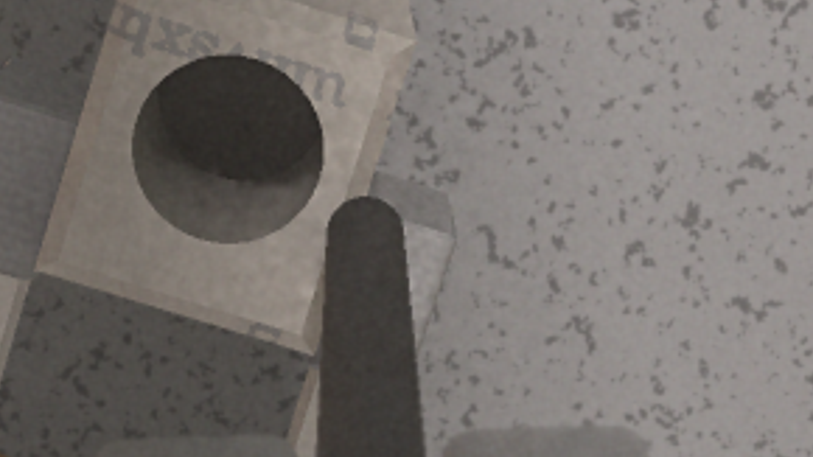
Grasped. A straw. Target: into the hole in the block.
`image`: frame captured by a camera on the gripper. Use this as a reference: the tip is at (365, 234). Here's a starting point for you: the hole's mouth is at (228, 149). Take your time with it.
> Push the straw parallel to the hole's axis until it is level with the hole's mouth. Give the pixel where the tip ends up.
(365, 233)

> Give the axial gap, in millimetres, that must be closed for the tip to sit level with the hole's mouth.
Can't tell exactly from nearly end-on: roughly 0 to 7 mm. A look from the side would settle it.

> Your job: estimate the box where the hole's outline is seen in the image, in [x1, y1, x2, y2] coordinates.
[132, 54, 323, 243]

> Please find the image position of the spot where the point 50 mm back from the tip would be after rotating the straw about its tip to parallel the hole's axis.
(369, 386)

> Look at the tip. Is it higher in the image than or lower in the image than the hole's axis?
lower

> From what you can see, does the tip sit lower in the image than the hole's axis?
yes

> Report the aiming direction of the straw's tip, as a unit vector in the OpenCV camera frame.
[-0.05, -0.20, 0.98]

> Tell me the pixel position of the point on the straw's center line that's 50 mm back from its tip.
(369, 388)

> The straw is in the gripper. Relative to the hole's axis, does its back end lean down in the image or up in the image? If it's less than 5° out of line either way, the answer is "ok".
ok
